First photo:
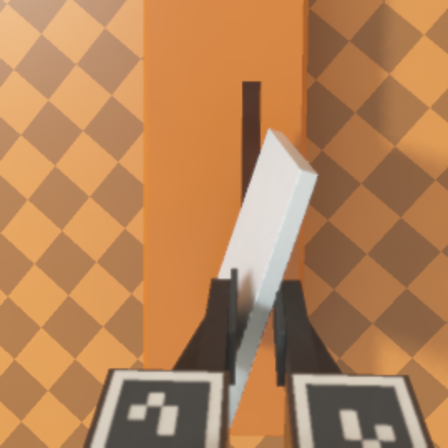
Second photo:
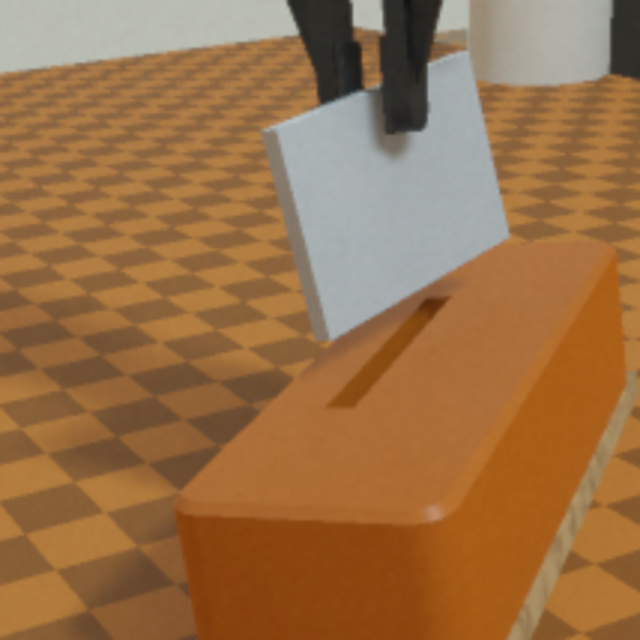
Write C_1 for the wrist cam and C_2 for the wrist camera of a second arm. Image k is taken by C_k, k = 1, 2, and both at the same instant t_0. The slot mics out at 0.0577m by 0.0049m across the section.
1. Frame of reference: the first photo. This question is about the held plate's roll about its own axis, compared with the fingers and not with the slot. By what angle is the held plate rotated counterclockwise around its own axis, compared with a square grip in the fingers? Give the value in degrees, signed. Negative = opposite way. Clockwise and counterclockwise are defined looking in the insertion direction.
-18
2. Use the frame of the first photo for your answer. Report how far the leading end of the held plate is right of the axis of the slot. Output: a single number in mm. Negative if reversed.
-2.8
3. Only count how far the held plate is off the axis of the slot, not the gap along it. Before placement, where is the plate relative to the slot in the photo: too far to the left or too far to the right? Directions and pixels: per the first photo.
It's too far to the left.
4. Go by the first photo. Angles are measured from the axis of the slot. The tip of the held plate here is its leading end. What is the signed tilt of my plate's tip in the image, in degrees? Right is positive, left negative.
-7°
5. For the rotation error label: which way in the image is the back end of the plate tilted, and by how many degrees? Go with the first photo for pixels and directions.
Right, 7°
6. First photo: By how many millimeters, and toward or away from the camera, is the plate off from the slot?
9.0 mm away from the camera.
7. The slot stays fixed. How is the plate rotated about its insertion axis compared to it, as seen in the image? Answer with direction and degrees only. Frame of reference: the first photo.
clockwise 18 degrees
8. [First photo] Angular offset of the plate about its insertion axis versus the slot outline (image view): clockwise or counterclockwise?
clockwise
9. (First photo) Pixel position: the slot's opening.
(250, 191)
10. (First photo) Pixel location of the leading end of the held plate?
(238, 238)
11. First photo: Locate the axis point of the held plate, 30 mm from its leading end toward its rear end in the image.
(252, 303)
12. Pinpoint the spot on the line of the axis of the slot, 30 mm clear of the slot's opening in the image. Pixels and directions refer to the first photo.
(250, 238)
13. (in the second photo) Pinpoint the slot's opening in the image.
(394, 347)
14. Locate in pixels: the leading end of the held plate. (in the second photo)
(419, 286)
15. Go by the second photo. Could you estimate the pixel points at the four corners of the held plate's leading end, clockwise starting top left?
(315, 342), (494, 238), (509, 237), (330, 342)
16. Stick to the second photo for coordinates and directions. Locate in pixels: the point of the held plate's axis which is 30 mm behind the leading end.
(380, 125)
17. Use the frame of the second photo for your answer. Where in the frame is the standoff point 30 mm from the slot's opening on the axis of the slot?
(372, 182)
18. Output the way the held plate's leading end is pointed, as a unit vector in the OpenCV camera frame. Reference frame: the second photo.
[0.26, 0.94, 0.23]
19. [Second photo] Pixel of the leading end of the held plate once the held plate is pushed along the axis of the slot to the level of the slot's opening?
(424, 330)
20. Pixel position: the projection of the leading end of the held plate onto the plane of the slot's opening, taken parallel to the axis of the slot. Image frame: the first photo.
(238, 225)
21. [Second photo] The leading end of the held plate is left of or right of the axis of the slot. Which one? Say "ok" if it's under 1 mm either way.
right
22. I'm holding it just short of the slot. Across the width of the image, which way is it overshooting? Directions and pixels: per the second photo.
To the right.
